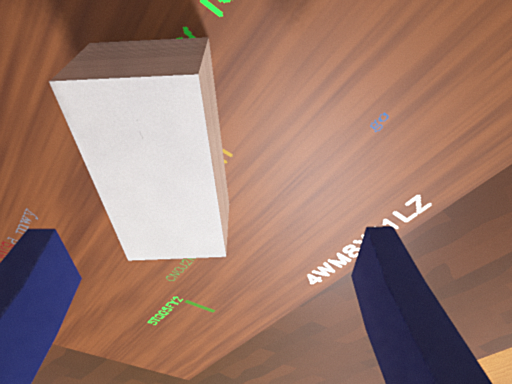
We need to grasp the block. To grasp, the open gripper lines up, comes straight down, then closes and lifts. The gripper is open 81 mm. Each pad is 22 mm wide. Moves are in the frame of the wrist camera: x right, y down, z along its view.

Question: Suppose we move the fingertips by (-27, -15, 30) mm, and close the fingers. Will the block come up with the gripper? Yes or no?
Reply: No

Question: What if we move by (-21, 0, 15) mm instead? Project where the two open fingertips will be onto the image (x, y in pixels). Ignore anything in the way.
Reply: (30, 247) and (281, 245)

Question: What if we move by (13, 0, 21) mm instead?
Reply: (141, 244) and (379, 242)
